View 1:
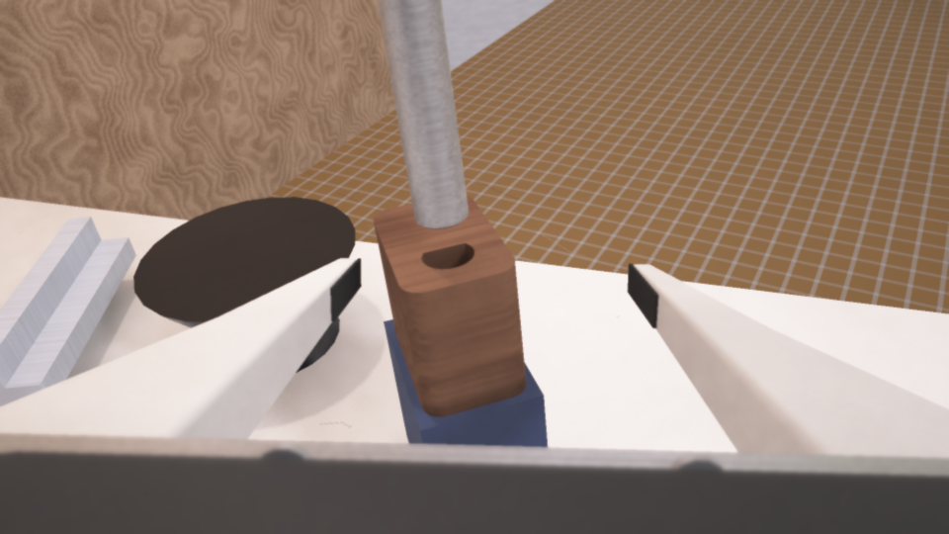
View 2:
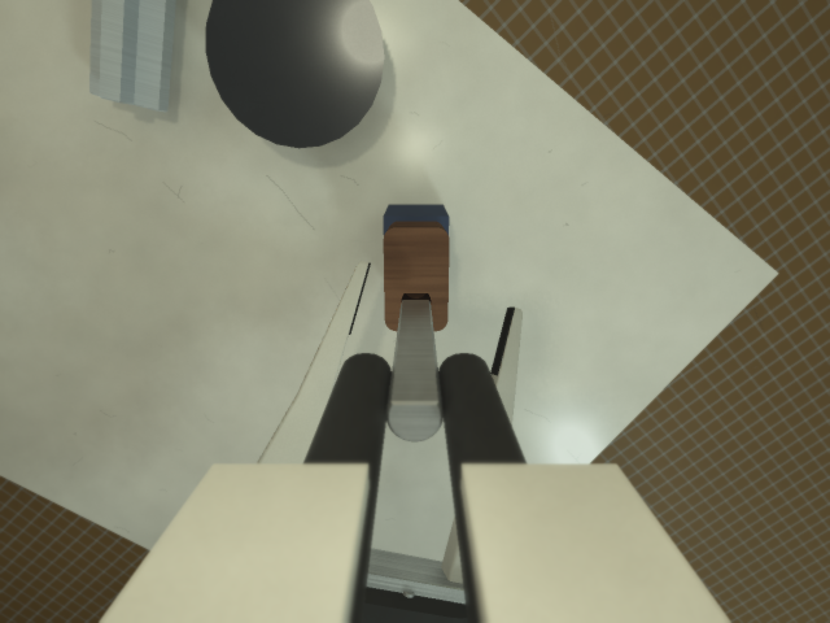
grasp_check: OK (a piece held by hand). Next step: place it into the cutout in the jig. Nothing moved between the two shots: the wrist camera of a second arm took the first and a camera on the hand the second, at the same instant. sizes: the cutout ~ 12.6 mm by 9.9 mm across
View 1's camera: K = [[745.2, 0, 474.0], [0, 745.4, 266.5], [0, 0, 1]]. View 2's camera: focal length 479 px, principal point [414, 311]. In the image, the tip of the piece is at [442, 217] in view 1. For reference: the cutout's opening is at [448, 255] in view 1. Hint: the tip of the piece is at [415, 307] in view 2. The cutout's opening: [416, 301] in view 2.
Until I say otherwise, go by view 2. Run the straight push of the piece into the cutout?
Yes. It's lined up and straight, so guide it straight in.
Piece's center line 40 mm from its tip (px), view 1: [415, 40]
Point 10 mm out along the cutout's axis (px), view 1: [442, 217]
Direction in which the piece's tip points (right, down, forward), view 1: [0.11, 0.85, 0.52]
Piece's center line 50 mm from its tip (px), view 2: [415, 349]
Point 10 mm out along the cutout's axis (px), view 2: [416, 307]
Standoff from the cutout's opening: 10.0 mm
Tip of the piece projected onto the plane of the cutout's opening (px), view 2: [415, 301]
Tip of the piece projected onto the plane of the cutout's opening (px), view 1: [447, 255]
